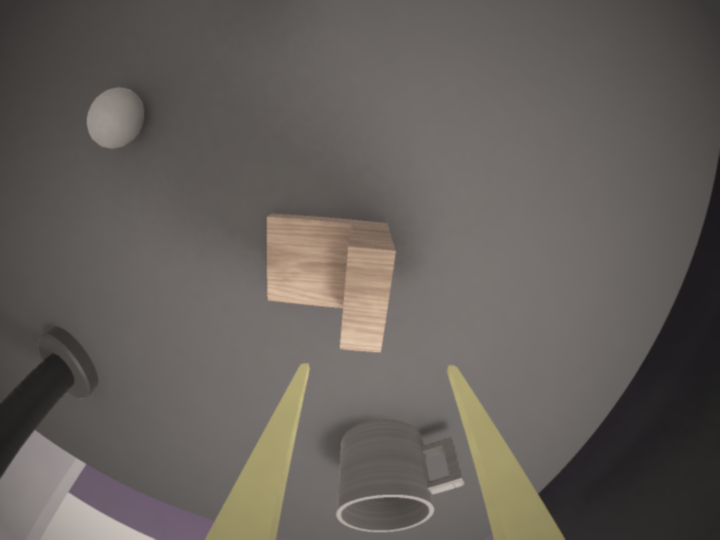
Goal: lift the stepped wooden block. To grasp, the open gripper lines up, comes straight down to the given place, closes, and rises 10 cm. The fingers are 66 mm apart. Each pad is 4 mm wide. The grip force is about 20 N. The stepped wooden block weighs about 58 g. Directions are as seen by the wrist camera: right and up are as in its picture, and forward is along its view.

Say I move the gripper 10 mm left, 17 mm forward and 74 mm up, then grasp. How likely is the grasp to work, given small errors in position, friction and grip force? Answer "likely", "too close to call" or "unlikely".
unlikely

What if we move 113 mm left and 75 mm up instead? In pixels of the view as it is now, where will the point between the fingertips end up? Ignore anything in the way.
(162, 216)

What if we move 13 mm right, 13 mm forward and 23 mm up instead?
(403, 317)
